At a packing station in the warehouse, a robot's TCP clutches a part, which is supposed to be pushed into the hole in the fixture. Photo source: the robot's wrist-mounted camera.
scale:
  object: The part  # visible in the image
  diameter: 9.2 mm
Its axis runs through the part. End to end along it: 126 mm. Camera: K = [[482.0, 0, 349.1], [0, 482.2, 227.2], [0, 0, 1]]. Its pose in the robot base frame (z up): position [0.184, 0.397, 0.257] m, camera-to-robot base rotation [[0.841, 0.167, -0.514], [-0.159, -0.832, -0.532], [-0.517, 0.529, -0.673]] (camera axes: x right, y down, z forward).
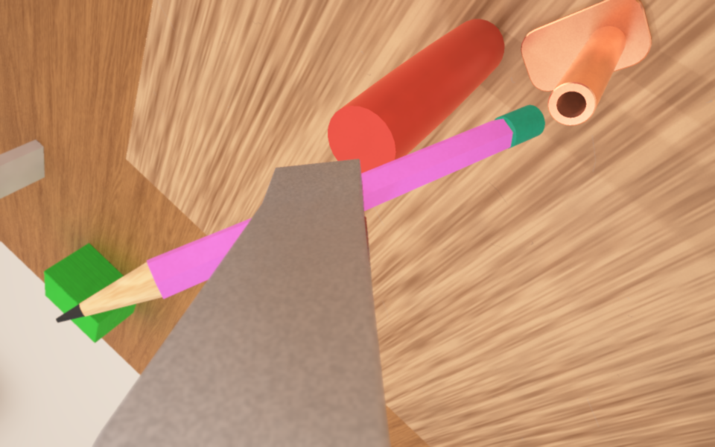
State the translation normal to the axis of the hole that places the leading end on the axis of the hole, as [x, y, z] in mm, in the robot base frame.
[2.4, -10.9, 0.0]
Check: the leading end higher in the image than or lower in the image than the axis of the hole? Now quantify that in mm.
10.3 mm higher
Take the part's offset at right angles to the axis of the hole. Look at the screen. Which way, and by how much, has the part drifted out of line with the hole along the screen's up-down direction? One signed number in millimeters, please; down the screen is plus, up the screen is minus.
-10.3 mm
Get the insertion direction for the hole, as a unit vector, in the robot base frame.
[0.00, 0.00, -1.00]
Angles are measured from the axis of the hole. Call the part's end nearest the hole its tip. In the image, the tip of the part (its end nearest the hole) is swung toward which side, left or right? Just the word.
right
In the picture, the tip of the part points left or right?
right
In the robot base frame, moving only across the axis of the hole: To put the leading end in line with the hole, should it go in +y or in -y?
-y
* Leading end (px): (534, 119)
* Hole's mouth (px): (571, 104)
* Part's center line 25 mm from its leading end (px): (465, 148)
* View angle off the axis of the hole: 22.2 degrees
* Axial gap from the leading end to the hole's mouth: 41.7 mm
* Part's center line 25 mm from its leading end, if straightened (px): (508, 158)
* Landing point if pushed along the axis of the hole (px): (566, 73)
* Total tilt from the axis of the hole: 28.8 degrees
